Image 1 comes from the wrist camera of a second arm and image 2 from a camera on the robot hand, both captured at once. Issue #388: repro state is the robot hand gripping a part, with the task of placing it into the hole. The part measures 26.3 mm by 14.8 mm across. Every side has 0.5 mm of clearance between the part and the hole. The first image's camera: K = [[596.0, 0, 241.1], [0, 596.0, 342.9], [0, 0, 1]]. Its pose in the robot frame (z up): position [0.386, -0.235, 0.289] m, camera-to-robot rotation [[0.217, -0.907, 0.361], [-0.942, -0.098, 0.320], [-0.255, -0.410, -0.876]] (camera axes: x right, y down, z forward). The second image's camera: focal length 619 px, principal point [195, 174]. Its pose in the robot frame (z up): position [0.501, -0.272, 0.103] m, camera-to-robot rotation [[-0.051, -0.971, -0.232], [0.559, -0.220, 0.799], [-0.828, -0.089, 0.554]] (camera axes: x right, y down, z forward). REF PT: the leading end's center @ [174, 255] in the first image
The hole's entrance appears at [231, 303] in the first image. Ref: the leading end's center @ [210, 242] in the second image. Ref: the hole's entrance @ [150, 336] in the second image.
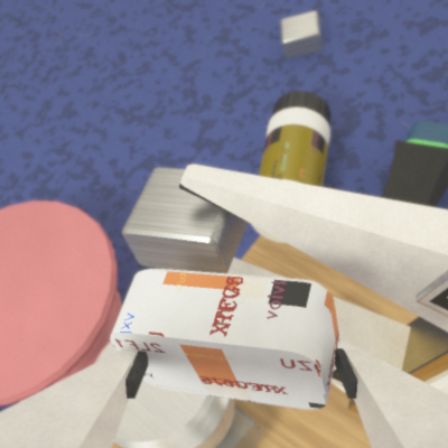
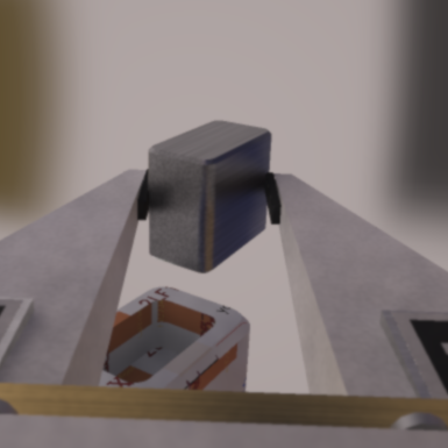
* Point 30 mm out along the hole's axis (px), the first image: [261, 205]
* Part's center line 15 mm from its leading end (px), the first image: [194, 210]
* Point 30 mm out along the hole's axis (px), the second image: [153, 188]
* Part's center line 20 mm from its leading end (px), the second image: [212, 151]
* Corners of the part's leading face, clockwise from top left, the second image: [149, 256], [213, 215], [265, 229], [205, 275]
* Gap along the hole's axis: 13 mm
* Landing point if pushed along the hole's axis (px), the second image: [207, 299]
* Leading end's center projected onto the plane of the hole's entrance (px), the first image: [157, 298]
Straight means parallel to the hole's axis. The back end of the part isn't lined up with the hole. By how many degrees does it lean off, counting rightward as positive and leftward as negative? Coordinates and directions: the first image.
+3°
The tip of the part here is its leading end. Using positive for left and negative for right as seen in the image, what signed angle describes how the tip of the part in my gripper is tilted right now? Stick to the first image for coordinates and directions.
3°
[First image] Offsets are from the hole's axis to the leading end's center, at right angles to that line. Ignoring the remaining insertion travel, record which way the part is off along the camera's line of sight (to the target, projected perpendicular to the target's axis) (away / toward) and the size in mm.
Away, 9 mm
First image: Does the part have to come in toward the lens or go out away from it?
in
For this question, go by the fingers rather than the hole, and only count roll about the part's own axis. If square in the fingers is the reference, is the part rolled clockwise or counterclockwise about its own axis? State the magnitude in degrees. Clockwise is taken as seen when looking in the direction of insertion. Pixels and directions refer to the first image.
Clockwise, 31°
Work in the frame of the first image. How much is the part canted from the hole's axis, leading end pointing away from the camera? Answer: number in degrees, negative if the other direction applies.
1
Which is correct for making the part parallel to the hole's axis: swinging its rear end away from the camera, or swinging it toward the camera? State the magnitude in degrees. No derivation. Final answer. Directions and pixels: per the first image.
Away, 1°
